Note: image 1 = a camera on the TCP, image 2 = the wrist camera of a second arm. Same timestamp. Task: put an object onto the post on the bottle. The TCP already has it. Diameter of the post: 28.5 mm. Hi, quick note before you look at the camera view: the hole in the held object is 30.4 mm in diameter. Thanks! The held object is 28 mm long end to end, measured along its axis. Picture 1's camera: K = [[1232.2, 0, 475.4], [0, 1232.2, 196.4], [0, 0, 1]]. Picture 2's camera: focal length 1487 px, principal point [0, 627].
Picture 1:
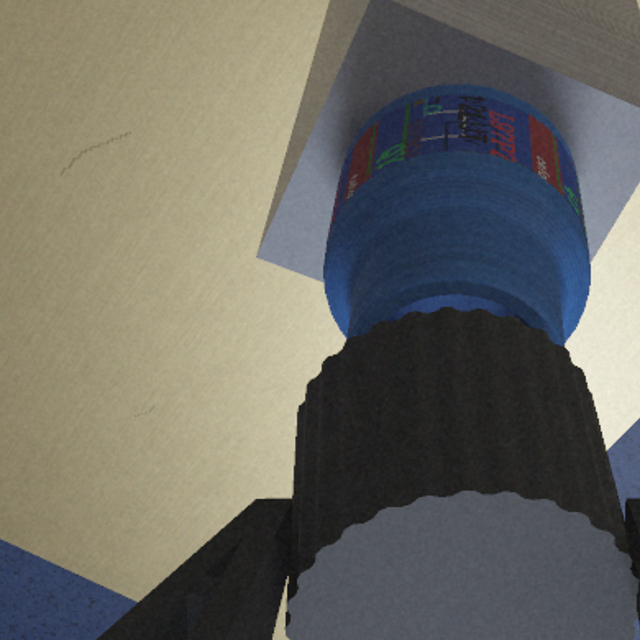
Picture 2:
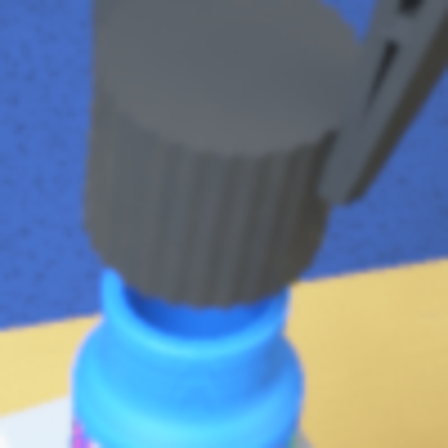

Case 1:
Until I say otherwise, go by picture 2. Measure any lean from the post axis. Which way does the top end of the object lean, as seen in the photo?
Right
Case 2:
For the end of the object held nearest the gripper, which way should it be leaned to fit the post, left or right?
left
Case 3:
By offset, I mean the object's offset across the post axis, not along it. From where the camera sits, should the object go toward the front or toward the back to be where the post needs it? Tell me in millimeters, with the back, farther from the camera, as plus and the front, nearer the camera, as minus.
-1 mm
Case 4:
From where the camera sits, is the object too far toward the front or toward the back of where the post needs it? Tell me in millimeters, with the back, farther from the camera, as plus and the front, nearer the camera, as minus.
+1 mm
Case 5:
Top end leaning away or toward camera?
toward
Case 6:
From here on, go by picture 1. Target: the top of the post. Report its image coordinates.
[455, 370]
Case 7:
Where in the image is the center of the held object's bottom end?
[446, 427]
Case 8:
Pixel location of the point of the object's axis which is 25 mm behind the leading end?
[463, 594]
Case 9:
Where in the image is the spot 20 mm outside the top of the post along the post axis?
[452, 480]
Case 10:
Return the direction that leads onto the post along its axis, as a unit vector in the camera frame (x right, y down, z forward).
[0.00, -0.50, 0.87]
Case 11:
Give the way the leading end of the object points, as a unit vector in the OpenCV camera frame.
[-0.09, -0.52, 0.85]
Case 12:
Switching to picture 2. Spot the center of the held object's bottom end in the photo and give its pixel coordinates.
[202, 218]
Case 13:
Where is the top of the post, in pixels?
[197, 285]
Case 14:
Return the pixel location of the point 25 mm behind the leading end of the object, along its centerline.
[227, 79]
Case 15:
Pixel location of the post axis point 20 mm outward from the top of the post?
[207, 179]
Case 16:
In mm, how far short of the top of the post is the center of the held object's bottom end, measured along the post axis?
12 mm
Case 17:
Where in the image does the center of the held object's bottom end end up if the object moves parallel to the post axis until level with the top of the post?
[196, 279]
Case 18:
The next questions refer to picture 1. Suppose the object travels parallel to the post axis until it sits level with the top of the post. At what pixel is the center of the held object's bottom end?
[448, 365]
